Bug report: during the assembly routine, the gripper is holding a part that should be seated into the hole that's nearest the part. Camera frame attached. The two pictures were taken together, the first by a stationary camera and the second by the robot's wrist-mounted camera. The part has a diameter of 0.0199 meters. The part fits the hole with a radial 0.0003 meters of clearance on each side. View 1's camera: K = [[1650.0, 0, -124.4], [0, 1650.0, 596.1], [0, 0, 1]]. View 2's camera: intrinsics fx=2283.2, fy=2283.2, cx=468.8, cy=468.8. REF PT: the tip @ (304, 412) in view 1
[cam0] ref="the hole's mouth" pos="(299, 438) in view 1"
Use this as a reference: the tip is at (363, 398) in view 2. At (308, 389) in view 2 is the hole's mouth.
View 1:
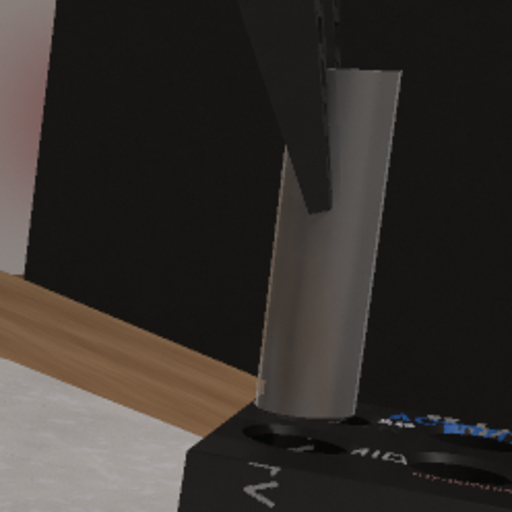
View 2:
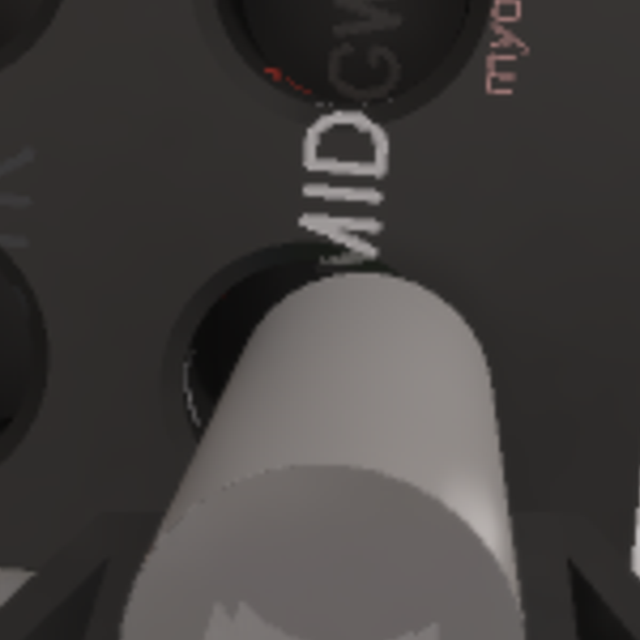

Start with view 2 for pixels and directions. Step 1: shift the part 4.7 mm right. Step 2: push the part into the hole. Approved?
No. That move goes the wrong way. Tilt the part's back end 3 degrees up in the image, pivoting on its tip. Shift the part 4.7 mm left. Then slide it straight in.
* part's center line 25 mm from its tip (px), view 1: (319, 289)
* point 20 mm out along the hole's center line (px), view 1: (316, 343)
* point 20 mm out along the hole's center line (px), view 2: (293, 429)
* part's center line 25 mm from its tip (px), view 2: (352, 470)
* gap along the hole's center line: 6.5 mm
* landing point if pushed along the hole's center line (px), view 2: (366, 386)
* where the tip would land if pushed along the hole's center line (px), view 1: (298, 443)
